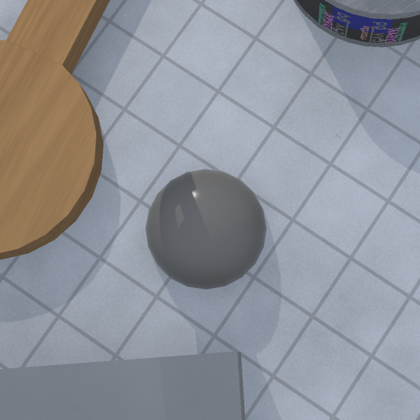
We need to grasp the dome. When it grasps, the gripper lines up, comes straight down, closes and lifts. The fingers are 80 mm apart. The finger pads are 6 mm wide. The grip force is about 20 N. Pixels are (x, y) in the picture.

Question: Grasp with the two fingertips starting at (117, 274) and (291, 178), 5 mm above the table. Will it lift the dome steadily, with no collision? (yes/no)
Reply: yes
